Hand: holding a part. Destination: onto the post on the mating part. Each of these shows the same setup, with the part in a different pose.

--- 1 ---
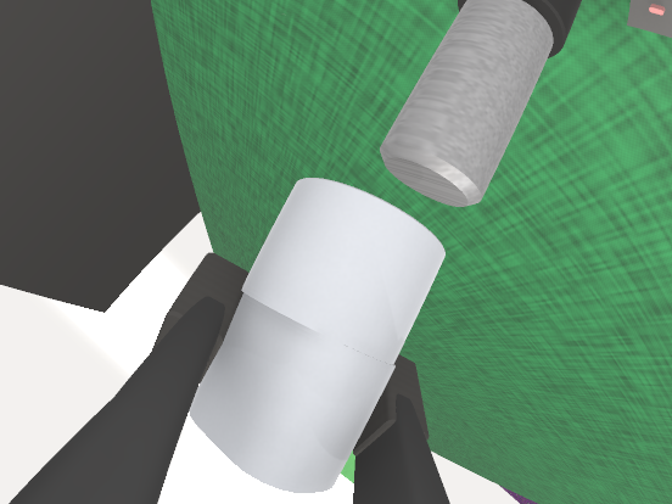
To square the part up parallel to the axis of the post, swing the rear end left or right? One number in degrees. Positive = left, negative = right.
1.7
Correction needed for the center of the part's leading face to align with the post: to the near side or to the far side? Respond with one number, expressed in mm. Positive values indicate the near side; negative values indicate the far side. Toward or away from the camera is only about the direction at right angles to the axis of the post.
1.4
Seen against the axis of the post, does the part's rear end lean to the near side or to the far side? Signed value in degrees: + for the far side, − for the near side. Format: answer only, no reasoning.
-6.6
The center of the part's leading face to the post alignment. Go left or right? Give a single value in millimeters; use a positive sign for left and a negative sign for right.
-6.2
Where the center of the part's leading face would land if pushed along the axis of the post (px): (397, 170)

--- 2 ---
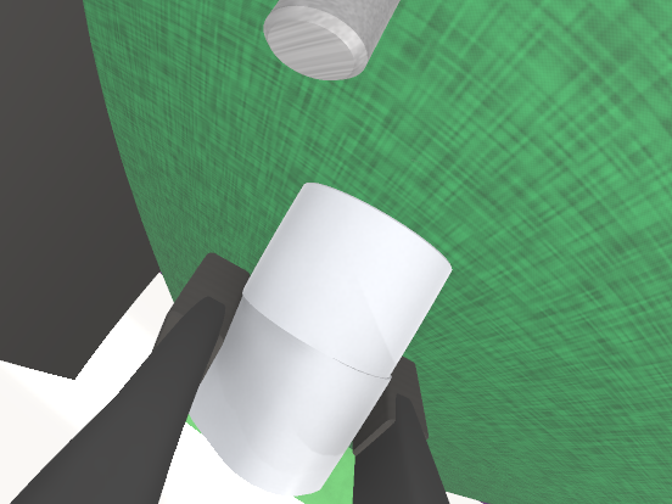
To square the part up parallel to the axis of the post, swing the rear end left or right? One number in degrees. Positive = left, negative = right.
-7.9
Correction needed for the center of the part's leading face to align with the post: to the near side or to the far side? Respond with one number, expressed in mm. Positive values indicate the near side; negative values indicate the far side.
4.9
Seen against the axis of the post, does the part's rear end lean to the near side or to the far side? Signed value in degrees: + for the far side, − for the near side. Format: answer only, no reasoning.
8.4
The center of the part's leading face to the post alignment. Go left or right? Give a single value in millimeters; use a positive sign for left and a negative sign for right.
26.4
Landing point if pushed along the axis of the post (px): (421, 114)
